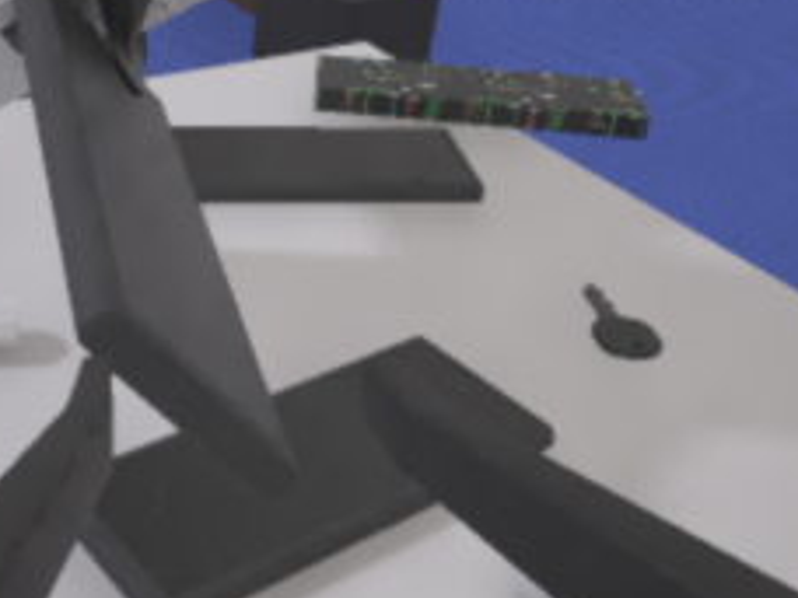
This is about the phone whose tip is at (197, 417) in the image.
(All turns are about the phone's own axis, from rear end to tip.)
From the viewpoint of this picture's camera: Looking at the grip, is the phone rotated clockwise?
No
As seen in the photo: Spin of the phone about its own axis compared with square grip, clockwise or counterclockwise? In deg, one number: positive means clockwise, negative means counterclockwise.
-9
